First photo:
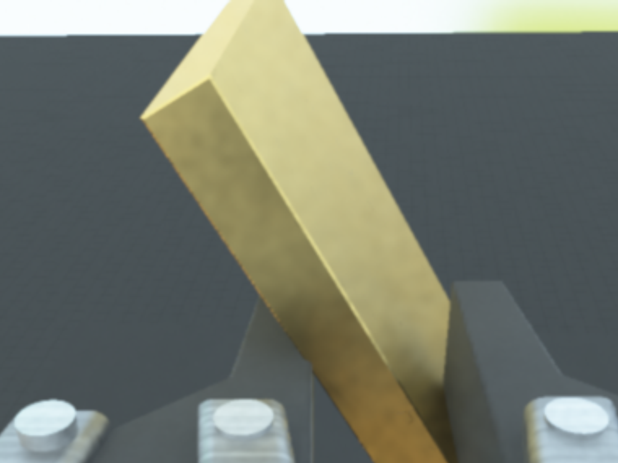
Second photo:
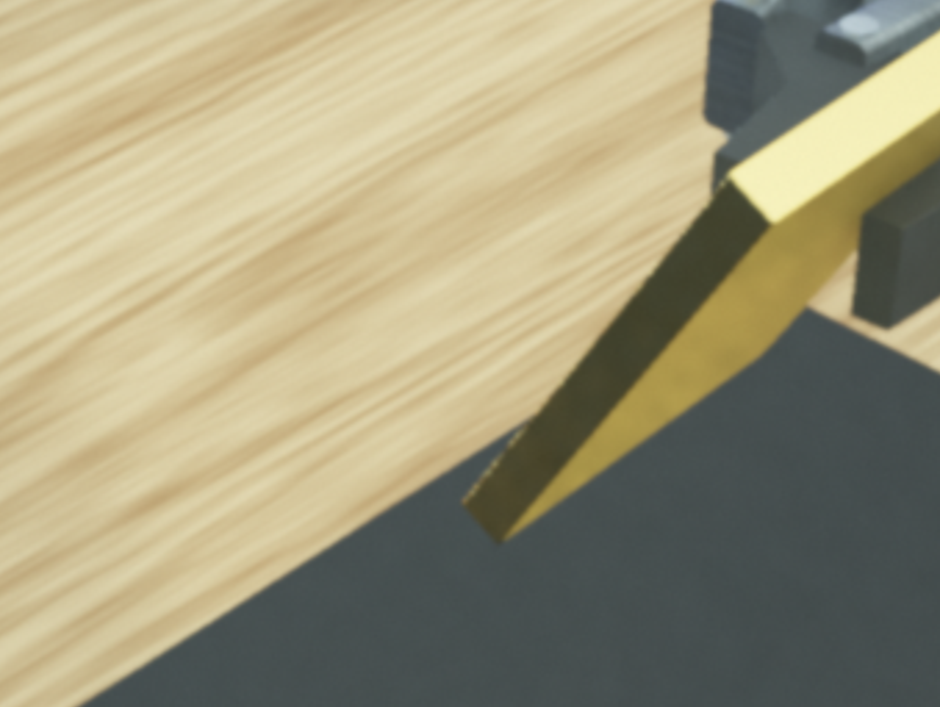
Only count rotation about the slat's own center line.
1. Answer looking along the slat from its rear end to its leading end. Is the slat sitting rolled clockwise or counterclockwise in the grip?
counterclockwise
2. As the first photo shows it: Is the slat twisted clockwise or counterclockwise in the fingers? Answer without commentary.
counterclockwise
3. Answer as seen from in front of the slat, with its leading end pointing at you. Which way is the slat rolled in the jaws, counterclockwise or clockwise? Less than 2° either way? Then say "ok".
clockwise
